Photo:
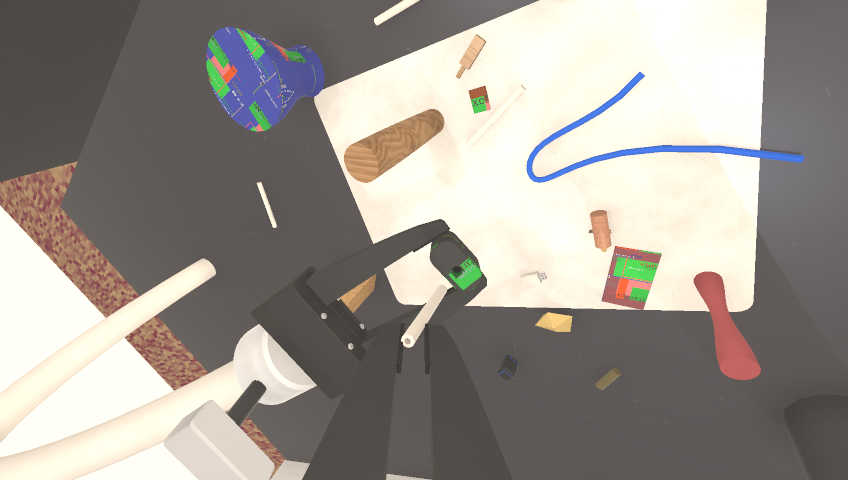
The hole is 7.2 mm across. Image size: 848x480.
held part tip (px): (442, 289)
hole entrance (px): (457, 271)
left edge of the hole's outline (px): (451, 271)
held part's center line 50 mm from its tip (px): (421, 321)
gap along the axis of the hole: 8.0 mm
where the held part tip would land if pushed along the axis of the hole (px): (442, 284)
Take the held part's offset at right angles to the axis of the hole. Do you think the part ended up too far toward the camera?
No
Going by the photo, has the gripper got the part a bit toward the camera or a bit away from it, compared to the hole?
A bit away from the camera, 9.1 mm.
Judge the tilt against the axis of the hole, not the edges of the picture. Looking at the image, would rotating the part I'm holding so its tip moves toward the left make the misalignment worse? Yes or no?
No
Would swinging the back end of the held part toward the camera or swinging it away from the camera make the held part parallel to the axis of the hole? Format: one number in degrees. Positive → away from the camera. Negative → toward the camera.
6
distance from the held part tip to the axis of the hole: 13.6 mm
